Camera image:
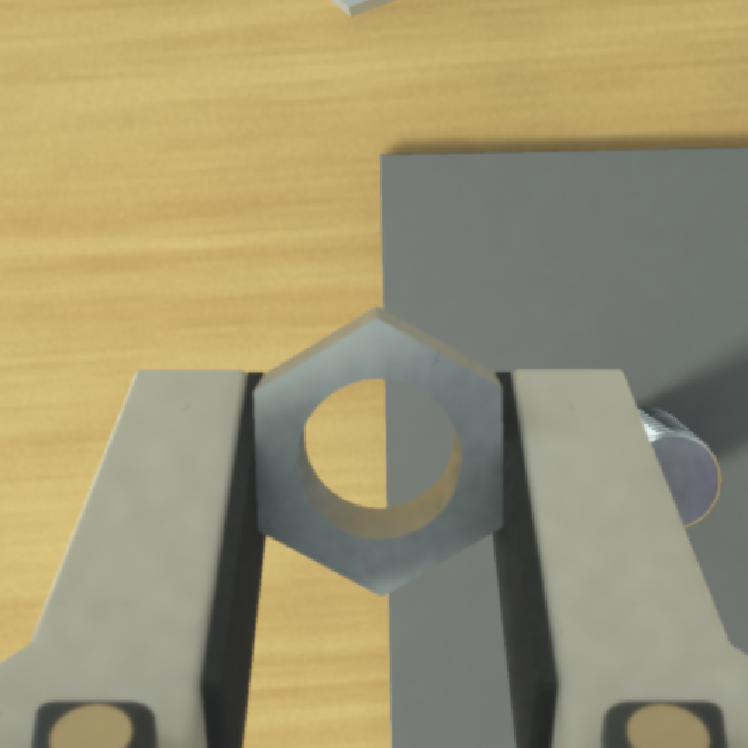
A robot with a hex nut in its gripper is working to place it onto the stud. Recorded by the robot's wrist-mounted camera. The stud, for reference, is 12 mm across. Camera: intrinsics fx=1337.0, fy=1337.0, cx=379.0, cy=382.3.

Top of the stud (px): (671, 482)
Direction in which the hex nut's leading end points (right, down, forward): [0.00, -0.15, 0.99]
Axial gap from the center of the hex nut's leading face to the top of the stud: 38.4 mm
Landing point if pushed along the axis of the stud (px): (379, 371)
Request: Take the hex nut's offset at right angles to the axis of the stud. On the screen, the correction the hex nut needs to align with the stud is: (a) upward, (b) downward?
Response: (b) downward
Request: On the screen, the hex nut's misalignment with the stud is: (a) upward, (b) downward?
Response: (a) upward
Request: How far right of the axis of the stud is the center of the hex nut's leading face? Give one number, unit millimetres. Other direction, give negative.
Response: -33.7
